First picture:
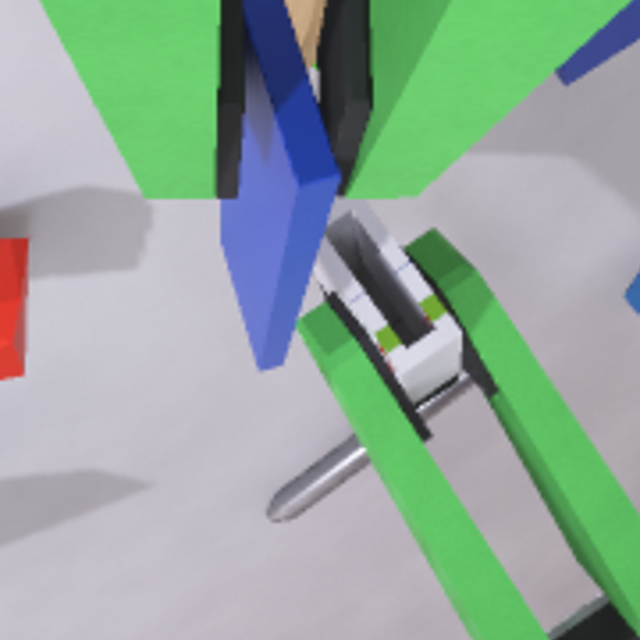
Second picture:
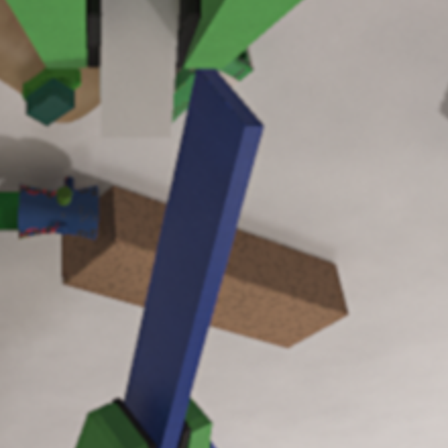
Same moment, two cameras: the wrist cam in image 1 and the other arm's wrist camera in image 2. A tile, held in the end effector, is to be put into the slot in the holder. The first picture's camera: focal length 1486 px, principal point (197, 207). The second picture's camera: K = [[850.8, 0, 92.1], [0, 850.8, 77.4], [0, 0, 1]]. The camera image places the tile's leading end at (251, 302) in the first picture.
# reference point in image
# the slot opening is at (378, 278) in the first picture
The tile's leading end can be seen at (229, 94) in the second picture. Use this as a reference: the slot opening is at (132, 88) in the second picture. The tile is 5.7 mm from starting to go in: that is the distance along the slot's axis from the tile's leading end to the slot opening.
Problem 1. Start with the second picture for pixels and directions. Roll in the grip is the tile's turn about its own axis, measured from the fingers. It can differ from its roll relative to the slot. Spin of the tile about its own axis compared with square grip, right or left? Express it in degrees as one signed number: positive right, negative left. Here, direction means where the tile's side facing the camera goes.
-16
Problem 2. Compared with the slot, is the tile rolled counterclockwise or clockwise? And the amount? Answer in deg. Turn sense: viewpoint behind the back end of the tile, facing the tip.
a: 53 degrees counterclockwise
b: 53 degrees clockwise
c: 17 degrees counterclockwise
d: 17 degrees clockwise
d
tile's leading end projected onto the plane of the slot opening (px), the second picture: (232, 66)
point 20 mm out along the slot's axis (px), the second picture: (129, 180)
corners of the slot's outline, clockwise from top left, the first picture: (320, 230), (350, 209), (437, 328), (406, 349)
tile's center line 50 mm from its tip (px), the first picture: (263, 213)
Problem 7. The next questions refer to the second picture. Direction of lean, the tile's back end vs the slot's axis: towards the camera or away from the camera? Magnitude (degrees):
towards, 5 degrees
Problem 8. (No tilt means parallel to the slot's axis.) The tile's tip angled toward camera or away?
away
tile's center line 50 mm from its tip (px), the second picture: (177, 302)
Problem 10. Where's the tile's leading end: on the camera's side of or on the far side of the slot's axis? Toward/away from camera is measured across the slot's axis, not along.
far side
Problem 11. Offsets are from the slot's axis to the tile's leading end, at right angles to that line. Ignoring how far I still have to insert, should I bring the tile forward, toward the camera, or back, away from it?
I should bring it forward.
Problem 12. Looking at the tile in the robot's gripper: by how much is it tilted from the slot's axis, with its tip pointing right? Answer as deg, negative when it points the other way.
7
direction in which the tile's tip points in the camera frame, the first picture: [0.01, 0.26, 0.96]
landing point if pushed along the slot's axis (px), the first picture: (256, 309)
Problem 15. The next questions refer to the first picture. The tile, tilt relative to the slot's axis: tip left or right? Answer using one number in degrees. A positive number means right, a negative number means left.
-9
